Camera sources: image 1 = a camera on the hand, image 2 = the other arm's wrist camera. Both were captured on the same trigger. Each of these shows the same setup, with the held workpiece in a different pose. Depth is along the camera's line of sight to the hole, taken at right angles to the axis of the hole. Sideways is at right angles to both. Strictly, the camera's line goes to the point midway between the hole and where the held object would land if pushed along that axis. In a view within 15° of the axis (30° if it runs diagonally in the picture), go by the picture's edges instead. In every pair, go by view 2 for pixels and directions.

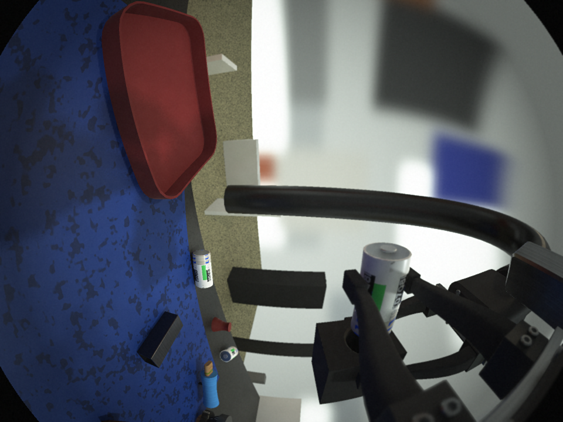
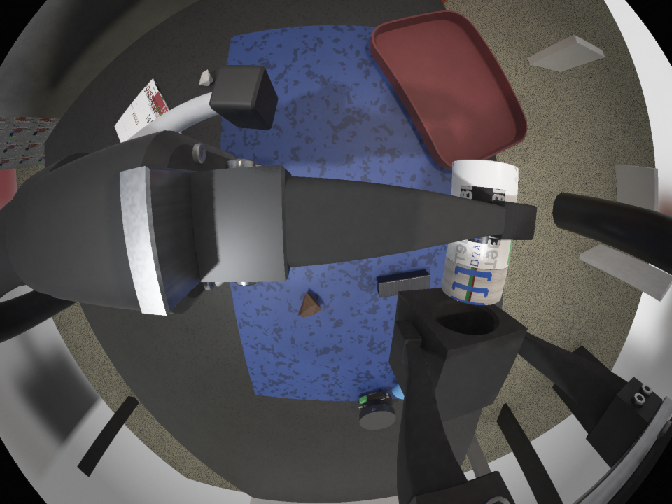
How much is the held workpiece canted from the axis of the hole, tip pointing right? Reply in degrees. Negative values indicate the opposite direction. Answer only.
0

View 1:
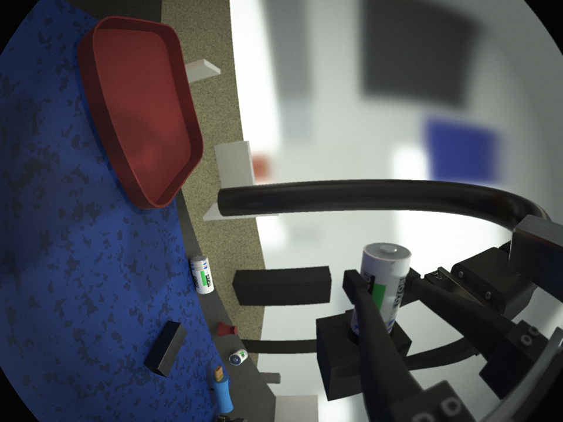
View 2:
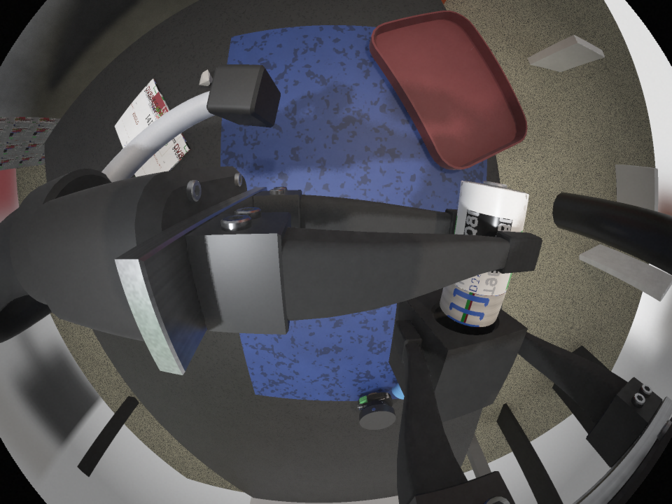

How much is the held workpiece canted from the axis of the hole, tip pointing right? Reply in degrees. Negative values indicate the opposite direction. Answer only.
-4

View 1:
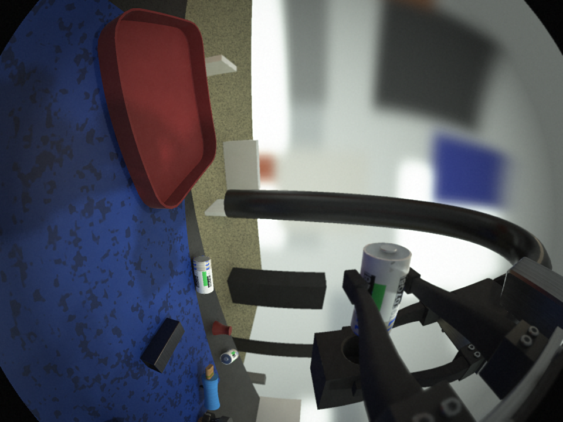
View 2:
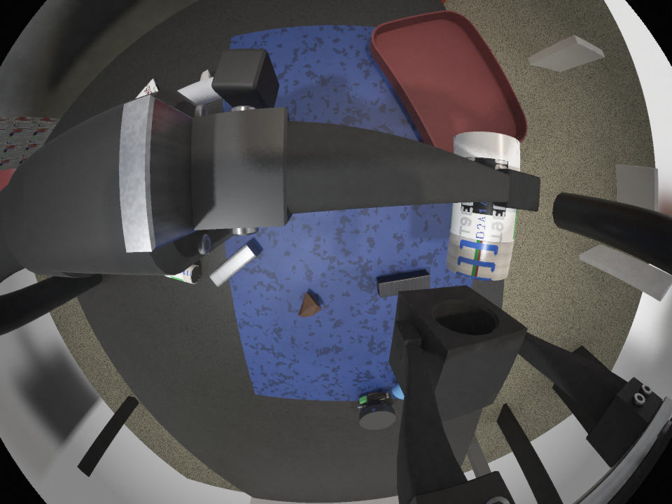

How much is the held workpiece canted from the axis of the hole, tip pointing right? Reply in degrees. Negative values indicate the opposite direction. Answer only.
0

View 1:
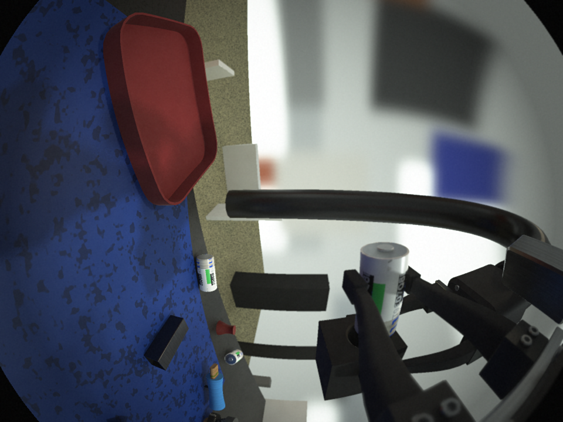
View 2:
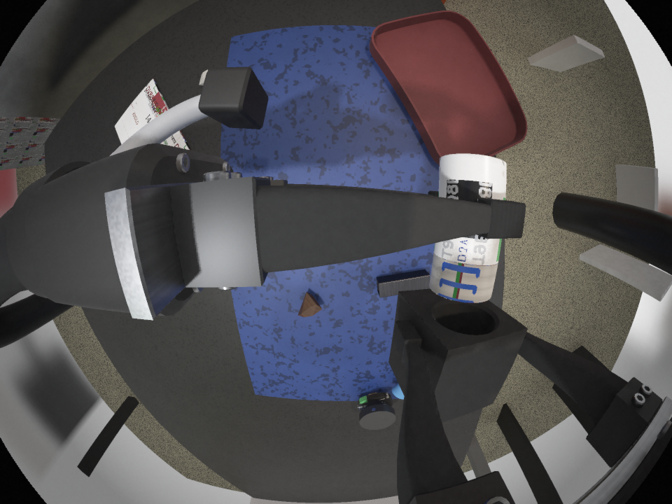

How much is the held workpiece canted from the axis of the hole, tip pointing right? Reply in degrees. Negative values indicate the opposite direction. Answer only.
0

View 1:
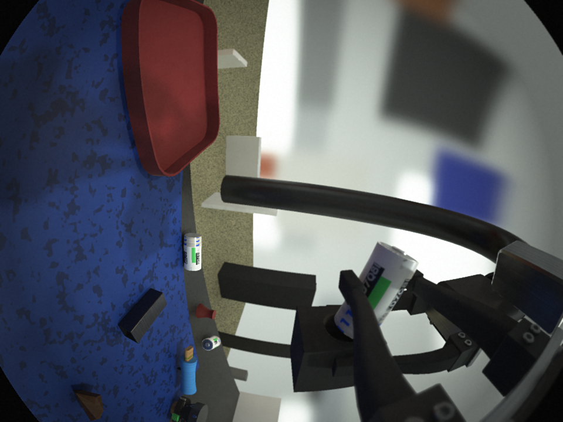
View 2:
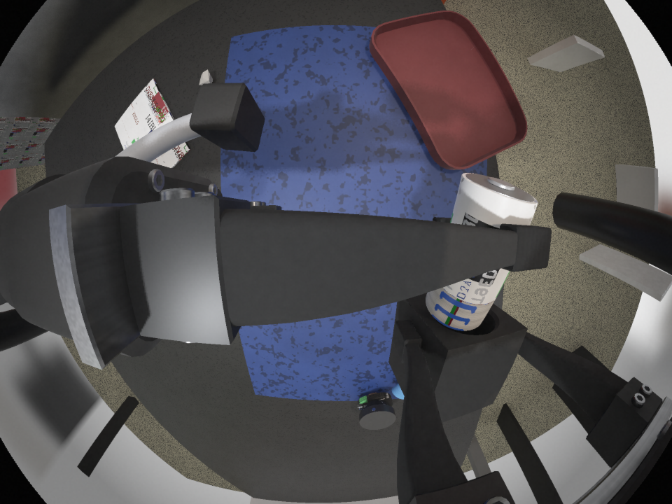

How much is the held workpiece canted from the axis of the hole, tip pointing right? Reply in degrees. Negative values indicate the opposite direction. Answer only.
-12
